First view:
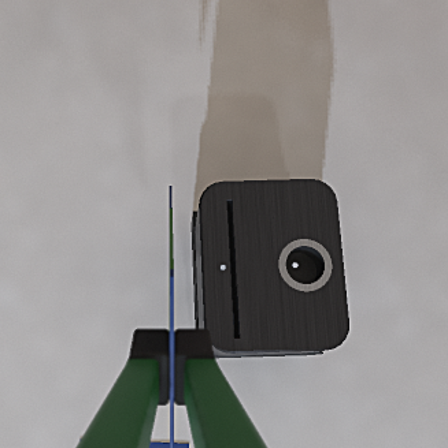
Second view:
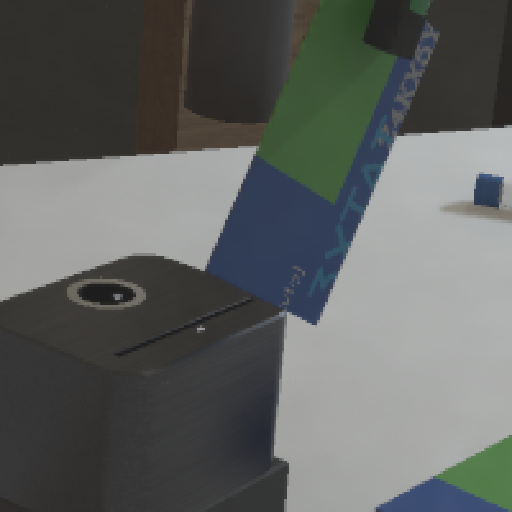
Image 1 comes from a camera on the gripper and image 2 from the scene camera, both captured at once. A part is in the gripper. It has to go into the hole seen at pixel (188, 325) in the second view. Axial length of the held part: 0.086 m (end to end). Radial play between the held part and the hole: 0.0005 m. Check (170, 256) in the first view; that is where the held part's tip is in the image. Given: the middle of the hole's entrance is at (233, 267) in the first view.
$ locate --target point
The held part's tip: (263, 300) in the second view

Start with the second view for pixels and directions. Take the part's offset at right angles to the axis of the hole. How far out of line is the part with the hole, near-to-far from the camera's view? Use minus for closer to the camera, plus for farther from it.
-17 mm
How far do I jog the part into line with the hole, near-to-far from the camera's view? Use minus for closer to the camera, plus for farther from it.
+17 mm
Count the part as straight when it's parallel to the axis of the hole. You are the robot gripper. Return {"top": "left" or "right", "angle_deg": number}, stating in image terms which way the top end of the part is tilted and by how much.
{"top": "right", "angle_deg": 18}
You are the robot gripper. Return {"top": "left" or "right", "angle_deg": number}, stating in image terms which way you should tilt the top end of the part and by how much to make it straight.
{"top": "left", "angle_deg": 18}
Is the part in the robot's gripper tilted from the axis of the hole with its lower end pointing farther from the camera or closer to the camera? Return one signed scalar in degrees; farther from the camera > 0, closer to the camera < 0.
-25
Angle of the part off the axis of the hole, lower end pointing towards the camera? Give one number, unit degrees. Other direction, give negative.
25
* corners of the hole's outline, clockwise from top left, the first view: (227, 201), (231, 201), (239, 336), (234, 336)
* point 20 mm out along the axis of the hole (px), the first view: (238, 258)
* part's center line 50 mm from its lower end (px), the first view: (171, 316)
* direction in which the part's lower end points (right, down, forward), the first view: [-0.01, -0.30, 0.96]
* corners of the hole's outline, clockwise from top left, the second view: (114, 353), (249, 297), (255, 299), (120, 356)
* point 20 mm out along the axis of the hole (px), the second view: (193, 254)
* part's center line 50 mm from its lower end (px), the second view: (340, 119)
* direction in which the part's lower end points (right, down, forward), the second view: [-0.37, 0.92, -0.12]
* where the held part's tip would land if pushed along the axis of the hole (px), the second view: (258, 356)
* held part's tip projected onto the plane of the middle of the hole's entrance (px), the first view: (170, 263)
